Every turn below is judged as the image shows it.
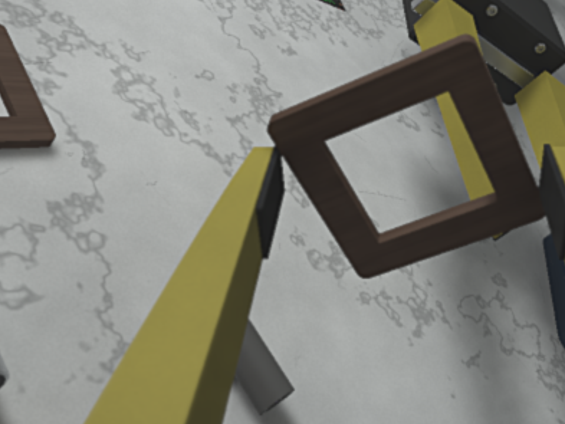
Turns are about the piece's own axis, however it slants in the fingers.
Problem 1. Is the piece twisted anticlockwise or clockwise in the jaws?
anticlockwise
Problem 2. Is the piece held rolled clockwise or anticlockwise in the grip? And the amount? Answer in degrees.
anticlockwise, 25°
